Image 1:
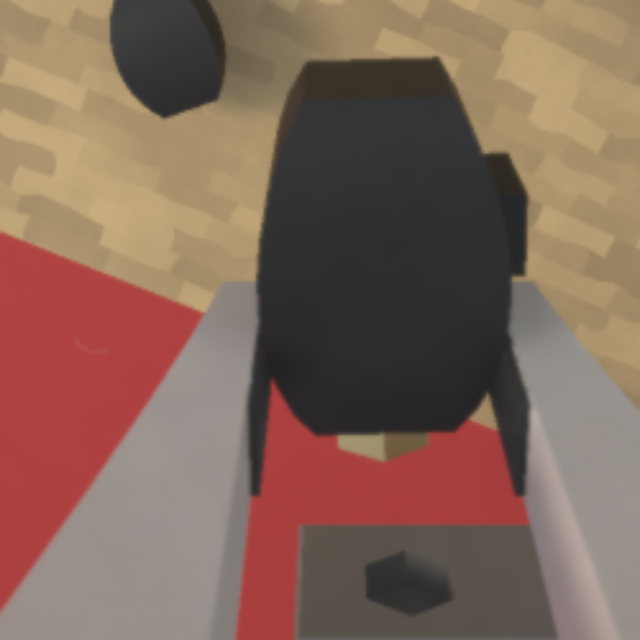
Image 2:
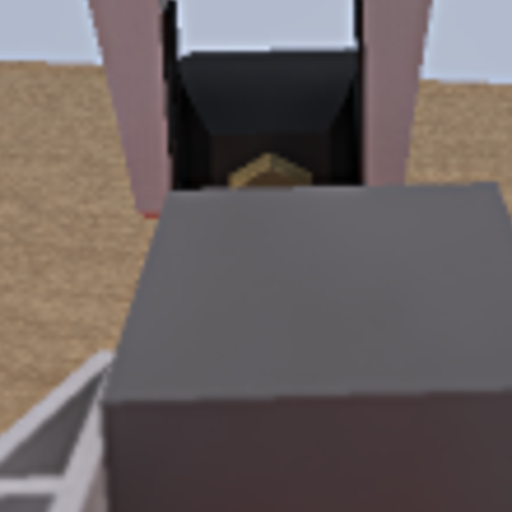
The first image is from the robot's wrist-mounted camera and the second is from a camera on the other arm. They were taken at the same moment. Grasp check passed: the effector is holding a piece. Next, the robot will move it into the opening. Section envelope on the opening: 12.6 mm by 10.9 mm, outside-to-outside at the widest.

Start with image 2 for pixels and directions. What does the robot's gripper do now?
Move the piece 3.6 mm to the right and 0.6 mm toward the viewer. Then push it straight in.
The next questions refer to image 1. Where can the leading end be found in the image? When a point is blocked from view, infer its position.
(382, 434)
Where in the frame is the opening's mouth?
(409, 581)
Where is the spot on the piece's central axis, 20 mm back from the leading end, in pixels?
(379, 280)
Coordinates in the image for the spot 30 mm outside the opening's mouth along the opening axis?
(414, 367)
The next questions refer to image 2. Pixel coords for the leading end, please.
(271, 209)
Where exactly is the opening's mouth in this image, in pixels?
(296, 269)
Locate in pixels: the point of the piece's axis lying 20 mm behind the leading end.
(272, 162)
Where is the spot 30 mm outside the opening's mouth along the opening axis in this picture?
(300, 185)
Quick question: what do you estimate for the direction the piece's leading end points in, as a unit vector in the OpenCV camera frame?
[0.07, 0.27, -0.96]
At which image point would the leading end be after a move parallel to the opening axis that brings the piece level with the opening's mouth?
(264, 271)
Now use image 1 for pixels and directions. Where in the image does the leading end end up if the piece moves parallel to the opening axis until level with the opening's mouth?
(380, 580)
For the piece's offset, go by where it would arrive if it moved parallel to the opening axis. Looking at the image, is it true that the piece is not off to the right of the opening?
Yes
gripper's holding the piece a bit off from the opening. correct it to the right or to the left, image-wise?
to the right
